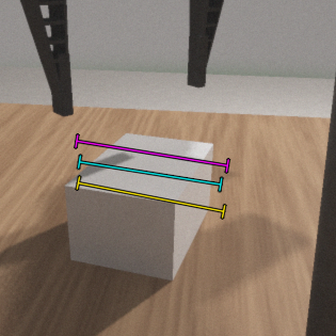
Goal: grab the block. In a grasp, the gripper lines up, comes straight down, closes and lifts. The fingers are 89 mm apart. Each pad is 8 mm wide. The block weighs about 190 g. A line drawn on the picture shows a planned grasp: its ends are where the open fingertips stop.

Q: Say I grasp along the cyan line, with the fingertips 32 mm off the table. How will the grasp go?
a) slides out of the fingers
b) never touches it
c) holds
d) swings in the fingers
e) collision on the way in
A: c
